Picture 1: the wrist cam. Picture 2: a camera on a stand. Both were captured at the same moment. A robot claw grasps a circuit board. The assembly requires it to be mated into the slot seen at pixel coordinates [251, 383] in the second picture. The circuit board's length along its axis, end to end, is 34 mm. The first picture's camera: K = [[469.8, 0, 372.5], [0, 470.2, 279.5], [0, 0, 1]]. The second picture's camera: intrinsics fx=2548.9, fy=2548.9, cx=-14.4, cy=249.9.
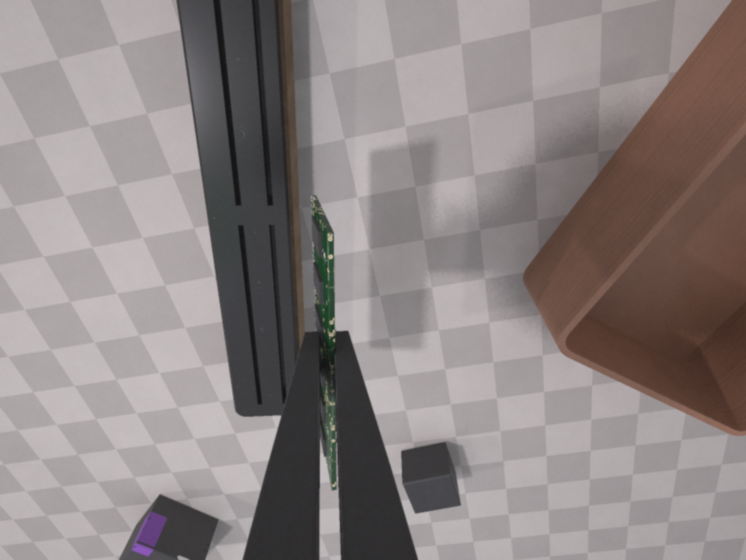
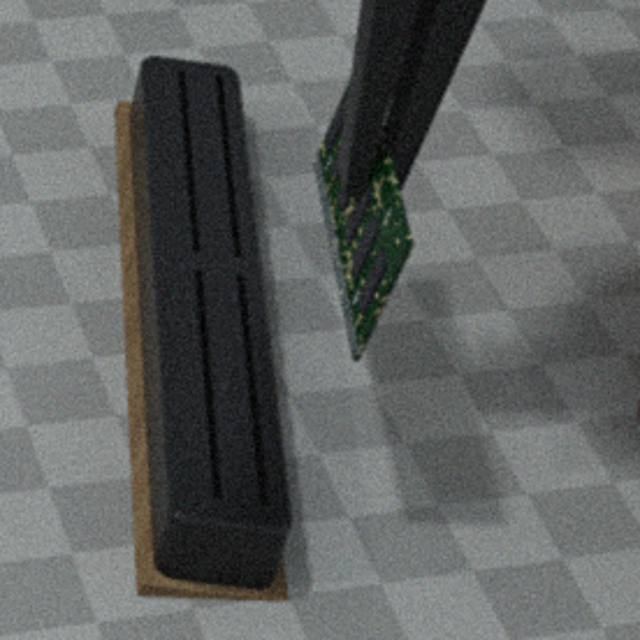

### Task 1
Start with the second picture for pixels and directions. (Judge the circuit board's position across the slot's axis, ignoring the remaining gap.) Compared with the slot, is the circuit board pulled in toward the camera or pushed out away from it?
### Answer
Pushed out
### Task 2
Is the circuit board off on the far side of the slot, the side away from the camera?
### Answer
Yes
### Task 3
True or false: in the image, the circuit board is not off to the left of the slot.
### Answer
True
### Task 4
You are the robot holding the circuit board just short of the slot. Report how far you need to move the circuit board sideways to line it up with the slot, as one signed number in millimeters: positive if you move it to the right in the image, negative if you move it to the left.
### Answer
-10.4 mm
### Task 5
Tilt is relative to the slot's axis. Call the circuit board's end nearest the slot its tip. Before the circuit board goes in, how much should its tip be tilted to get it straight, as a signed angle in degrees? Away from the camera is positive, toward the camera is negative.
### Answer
+5°
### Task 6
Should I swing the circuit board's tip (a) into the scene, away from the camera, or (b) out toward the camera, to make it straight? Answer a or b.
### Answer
a
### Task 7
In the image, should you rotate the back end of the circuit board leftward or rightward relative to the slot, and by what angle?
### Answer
Leftward, 7°
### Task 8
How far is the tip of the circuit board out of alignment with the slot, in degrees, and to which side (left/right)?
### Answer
7 degrees, left
